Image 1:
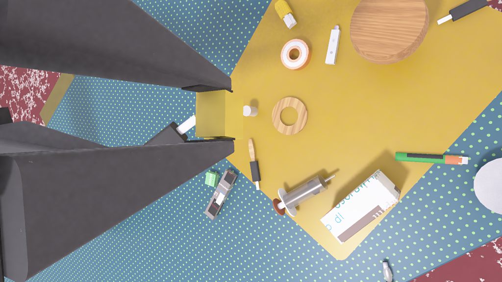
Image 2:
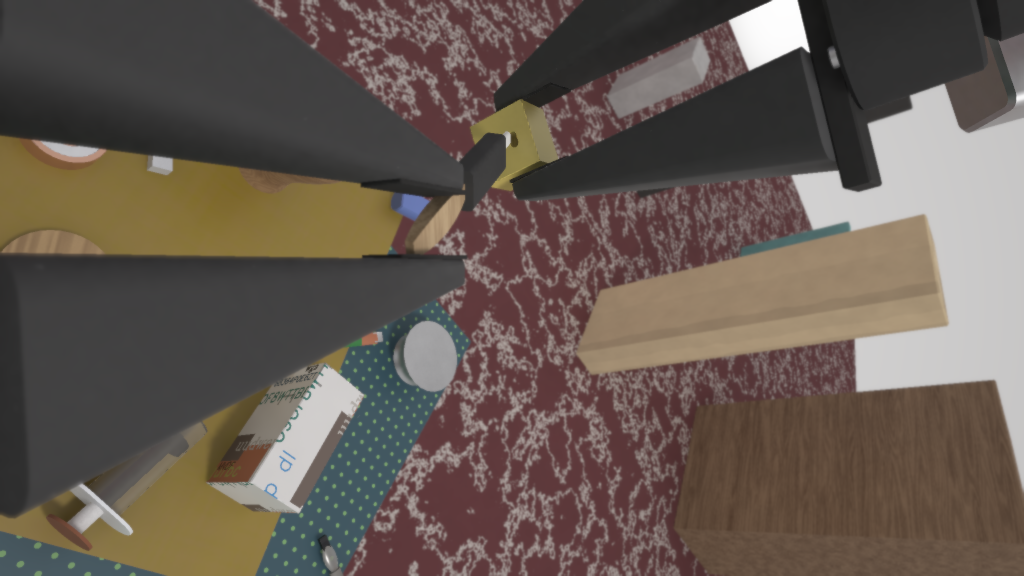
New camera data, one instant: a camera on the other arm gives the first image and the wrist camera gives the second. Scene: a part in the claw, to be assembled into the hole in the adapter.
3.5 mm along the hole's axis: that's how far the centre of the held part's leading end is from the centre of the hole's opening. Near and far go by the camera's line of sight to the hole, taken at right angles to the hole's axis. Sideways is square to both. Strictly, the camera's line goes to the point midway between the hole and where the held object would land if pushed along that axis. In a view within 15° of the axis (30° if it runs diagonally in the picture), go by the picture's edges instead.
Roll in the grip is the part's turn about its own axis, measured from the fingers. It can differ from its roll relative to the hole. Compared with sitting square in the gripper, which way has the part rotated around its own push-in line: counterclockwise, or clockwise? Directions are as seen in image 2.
It has rotated clockwise, by 12 degrees.
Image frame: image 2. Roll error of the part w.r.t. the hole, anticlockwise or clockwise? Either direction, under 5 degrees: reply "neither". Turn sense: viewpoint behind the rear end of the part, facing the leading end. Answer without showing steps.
clockwise
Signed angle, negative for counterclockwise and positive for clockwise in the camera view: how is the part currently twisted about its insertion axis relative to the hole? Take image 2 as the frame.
33°
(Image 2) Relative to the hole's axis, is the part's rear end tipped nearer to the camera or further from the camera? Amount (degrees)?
22 degrees nearer
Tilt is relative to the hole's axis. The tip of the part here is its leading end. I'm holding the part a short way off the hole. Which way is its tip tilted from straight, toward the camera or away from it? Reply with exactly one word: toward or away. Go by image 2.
away
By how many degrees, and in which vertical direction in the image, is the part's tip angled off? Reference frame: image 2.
24° up
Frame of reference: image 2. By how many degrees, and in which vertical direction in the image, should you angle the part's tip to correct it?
24° down
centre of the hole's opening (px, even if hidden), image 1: x=203, y=117
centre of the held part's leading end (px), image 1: x=197, y=117
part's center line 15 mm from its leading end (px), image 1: x=176, y=133
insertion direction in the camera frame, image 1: [0.93, -0.01, -0.36]
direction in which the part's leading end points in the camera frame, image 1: [0.79, -0.53, -0.30]
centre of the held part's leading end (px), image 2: x=507, y=138
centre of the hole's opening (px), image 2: x=512, y=139
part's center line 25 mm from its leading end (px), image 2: x=482, y=166
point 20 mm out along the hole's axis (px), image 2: x=479, y=127
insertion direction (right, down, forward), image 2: [0.49, -0.05, 0.87]
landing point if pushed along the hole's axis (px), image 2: x=512, y=140
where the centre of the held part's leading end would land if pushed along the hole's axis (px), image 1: x=203, y=117
